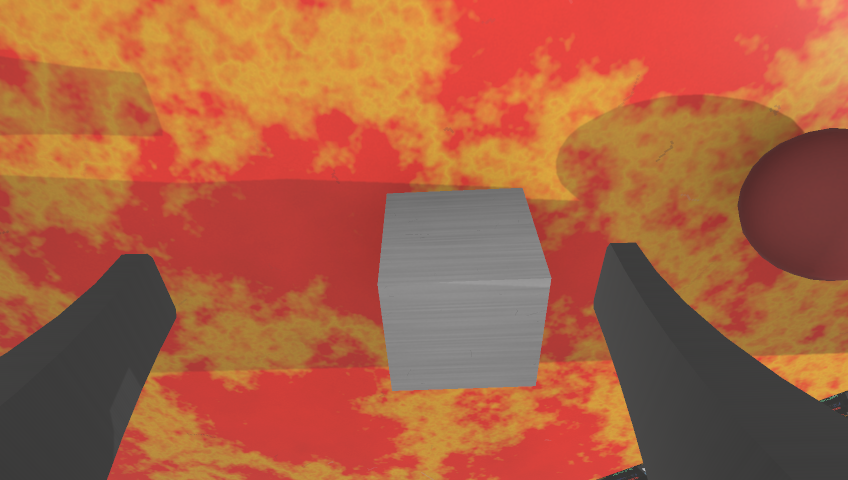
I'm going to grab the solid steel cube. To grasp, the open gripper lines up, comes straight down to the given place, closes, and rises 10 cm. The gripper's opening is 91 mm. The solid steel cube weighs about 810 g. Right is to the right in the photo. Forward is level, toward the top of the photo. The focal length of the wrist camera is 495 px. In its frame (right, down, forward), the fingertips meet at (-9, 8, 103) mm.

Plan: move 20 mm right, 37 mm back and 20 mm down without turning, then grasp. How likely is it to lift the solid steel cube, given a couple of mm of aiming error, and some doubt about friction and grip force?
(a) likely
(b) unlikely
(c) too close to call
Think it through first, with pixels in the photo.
Open fingertips: (302, 333) and (619, 326)
Their height above the table: 49 mm
Way in: clear.
Between the pads: nothing. They close 2 mm short of it.
Answer: b

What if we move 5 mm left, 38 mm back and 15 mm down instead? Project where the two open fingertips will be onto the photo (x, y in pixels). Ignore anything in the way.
(210, 351) and (536, 344)

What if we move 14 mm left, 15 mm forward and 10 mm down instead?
(92, 197) and (530, 186)
